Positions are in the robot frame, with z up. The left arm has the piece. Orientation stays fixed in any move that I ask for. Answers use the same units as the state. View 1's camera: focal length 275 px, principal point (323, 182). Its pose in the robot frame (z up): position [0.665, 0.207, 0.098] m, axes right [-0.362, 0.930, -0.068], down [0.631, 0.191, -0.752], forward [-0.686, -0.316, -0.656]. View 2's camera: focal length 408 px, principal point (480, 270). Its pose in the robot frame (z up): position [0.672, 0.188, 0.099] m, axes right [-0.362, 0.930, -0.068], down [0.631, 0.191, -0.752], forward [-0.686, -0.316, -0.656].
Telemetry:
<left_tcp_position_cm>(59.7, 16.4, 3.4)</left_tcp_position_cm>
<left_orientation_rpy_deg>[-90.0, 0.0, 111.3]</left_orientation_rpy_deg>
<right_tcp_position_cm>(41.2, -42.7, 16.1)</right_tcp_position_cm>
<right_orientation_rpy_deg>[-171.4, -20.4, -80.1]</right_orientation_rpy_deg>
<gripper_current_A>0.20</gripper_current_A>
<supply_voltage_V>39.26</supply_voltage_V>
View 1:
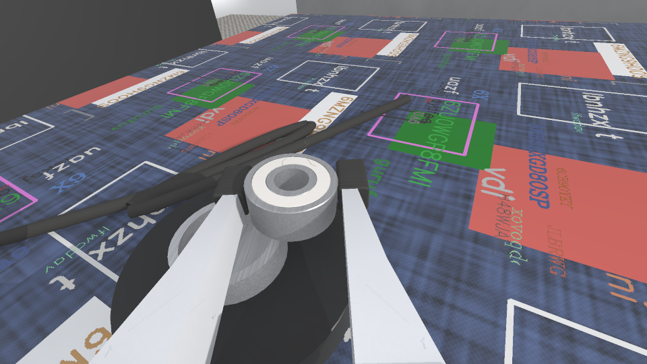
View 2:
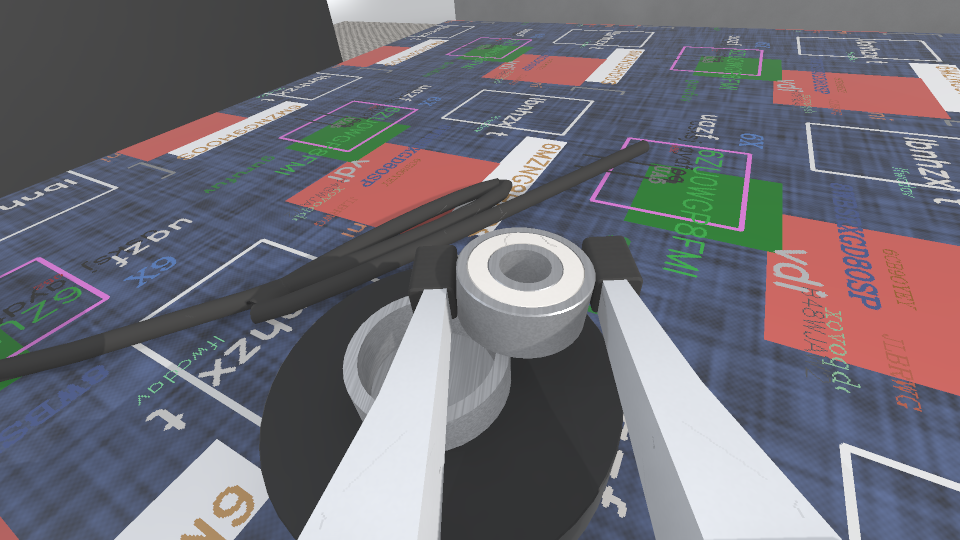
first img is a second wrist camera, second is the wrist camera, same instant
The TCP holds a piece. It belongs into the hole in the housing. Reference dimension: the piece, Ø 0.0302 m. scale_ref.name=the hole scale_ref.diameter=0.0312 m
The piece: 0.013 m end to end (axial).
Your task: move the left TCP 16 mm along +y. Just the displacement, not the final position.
(0.0, 1.6, 0.0)
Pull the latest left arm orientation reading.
[-90.0, 0.0, 111.3]
